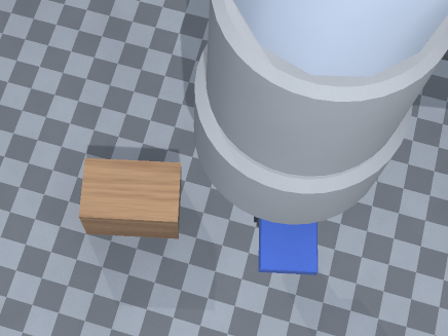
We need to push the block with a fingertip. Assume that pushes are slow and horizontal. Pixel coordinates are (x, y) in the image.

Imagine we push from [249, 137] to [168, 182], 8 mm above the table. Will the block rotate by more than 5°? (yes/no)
no
